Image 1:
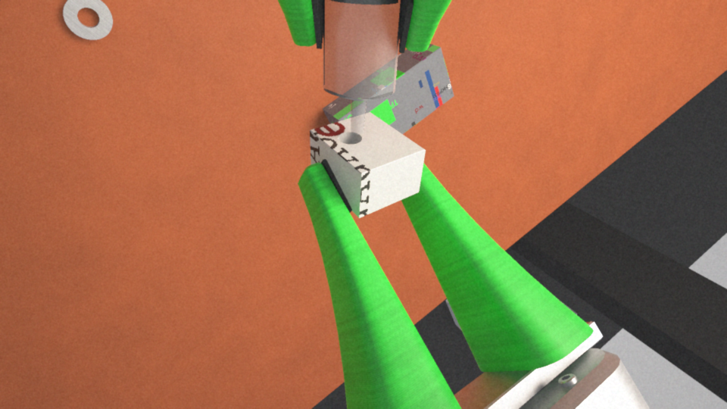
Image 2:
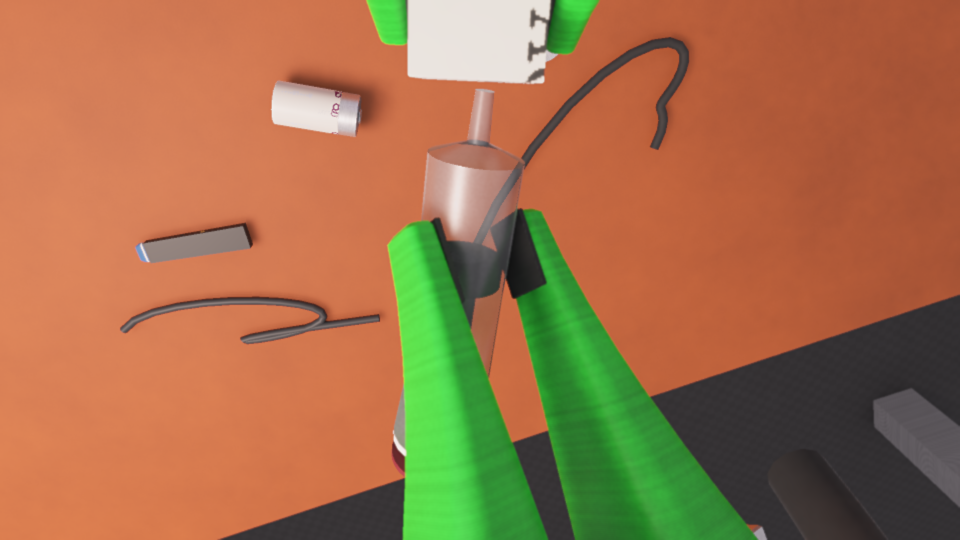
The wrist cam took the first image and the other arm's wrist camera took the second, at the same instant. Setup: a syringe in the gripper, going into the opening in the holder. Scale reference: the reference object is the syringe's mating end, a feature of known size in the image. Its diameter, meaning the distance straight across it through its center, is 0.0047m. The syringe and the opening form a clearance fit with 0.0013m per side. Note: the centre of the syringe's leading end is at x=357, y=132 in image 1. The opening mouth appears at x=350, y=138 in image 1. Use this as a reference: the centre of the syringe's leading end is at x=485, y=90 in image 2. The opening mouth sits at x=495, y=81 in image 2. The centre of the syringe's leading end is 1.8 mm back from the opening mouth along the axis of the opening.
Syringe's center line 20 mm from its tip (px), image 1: x=360, y=64
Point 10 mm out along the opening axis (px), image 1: x=351, y=108
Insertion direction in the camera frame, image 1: [-0.05, 0.77, 0.63]
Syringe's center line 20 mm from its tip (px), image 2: x=472, y=186
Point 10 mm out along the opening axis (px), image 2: x=492, y=132
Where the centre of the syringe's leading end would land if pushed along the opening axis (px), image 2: x=485, y=81
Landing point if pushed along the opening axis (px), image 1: x=357, y=137
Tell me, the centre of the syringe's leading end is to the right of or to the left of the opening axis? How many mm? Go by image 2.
2.0 mm left
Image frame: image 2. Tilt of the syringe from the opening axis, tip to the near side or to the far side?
Near side
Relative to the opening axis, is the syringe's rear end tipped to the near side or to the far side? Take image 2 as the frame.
Far side
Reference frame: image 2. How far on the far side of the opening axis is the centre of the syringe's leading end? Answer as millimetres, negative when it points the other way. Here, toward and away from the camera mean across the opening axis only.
-0.9
